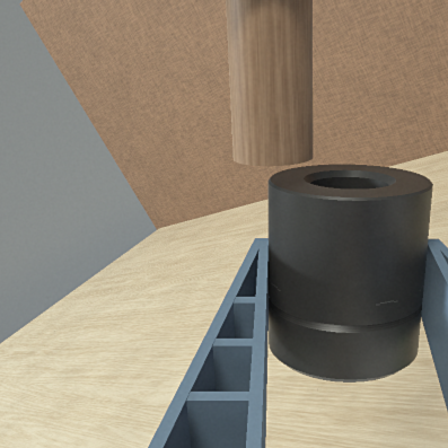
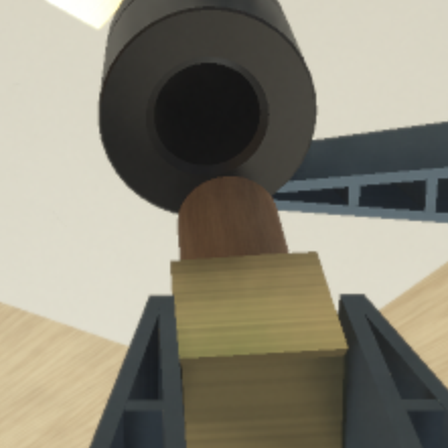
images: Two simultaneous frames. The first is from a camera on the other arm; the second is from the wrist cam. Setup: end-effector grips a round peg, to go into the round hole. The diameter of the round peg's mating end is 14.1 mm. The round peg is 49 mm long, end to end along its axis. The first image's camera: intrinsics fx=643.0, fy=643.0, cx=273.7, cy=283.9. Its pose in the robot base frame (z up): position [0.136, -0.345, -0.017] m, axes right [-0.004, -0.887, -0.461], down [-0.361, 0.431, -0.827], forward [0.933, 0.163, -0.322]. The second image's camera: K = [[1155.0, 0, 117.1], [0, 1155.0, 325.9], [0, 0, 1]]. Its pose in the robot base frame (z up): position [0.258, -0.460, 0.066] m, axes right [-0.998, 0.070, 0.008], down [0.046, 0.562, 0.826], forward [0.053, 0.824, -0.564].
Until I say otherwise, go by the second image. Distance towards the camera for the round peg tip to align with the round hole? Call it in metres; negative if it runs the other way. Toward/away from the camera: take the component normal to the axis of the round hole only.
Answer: 0.014

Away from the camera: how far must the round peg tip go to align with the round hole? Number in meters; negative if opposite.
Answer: -0.014

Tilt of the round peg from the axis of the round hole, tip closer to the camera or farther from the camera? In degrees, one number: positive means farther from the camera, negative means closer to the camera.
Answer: -1

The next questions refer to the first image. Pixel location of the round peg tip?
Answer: [273, 158]

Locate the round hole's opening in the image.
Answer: [349, 179]

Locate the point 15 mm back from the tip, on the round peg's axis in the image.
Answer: [270, 68]

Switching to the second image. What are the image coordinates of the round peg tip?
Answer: [228, 223]

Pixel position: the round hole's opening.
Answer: [207, 117]

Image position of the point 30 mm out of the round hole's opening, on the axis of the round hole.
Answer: [218, 201]

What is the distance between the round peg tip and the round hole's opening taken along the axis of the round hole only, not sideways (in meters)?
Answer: 0.004

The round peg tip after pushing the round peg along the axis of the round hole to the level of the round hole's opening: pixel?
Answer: [226, 211]

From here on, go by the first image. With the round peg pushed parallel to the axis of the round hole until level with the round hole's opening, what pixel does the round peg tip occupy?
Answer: [273, 181]

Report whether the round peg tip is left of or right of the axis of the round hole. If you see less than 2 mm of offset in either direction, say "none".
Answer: Left

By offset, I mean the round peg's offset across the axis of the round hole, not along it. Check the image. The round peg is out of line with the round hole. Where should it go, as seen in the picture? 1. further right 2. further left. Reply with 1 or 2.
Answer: 1
